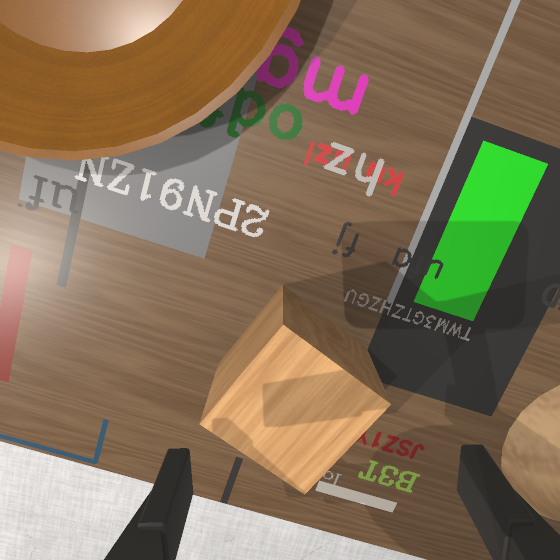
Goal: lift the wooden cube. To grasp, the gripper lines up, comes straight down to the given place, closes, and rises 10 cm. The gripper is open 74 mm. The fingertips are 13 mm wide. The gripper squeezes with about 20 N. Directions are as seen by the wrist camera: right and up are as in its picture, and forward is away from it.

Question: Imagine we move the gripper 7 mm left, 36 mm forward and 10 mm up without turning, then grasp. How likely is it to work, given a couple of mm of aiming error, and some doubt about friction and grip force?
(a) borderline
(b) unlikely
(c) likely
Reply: c

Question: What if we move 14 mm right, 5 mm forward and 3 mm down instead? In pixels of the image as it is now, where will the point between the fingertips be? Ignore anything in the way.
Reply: (370, 473)

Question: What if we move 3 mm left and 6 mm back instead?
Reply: (314, 478)

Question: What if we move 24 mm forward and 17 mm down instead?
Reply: (317, 488)
